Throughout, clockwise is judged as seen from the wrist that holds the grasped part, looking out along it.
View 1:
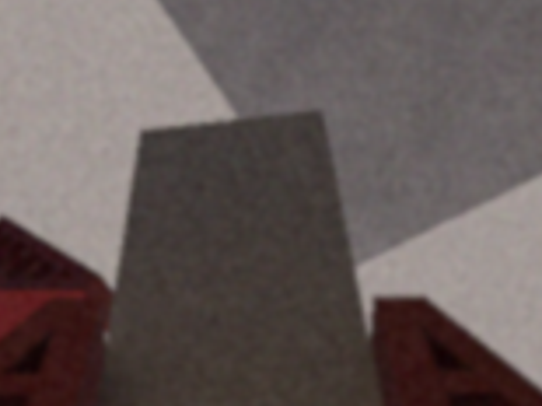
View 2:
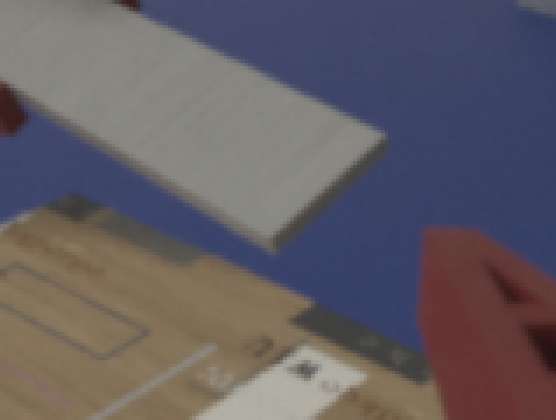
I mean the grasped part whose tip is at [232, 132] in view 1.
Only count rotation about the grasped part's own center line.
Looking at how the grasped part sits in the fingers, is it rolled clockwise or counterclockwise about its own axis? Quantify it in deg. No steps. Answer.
counterclockwise, 6.1°
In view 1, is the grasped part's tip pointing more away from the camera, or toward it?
away
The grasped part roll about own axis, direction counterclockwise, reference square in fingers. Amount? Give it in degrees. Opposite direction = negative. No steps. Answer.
6.1
